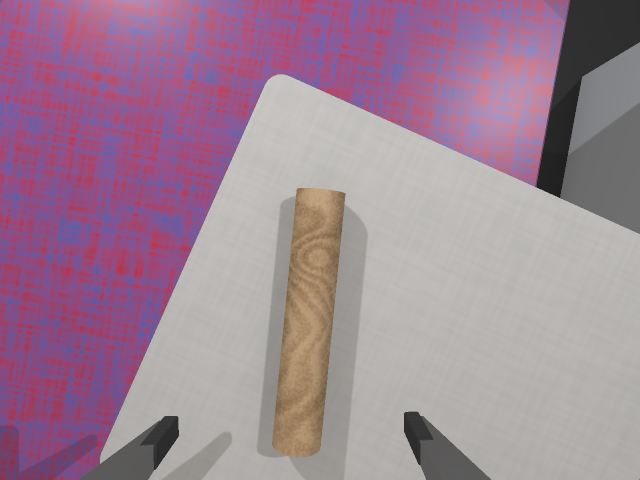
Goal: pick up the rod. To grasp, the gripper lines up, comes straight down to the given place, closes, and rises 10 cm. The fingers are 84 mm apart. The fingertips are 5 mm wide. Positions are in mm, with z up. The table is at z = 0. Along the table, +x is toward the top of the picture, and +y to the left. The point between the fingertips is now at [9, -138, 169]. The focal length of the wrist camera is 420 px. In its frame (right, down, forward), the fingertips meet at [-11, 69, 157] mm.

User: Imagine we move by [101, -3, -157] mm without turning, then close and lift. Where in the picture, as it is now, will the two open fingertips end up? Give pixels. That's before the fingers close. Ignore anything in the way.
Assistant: [252, 195] and [365, 193]

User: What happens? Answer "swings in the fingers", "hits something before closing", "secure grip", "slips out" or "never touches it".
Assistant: secure grip
